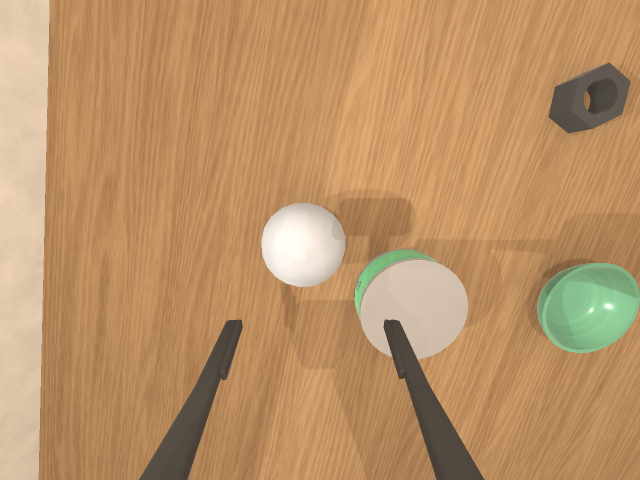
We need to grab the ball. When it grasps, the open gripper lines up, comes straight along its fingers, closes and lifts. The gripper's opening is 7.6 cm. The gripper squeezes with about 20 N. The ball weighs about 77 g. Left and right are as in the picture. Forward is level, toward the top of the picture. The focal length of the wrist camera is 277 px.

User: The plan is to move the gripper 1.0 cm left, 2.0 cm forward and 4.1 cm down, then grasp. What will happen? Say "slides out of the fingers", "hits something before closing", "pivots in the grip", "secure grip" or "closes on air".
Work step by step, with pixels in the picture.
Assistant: Open fingertips: [241, 264] and [355, 264]
Their height above the table: 5.7 cm
Way in: clear.
The fingers overlap it by 0.4 cm from their tips.
They meet a corner or a slope.
That's too steep for friction to hold.
Answer: slides out of the fingers

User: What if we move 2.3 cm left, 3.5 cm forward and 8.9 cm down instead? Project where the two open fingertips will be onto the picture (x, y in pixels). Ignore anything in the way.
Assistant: [239, 230] and [332, 230]

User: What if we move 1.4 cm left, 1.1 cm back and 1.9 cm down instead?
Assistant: [227, 323] and [351, 323]

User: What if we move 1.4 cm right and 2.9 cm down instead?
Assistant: [275, 299] and [393, 300]

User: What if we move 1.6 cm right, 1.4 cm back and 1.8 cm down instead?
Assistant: [277, 328] and [401, 328]

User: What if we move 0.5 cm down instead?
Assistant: [244, 318] and [381, 318]

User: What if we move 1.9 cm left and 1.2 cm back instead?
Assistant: [207, 343] and [347, 343]

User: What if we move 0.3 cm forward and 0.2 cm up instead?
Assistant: [241, 319] and [385, 319]

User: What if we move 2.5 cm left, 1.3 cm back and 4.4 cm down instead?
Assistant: [224, 308] and [332, 308]
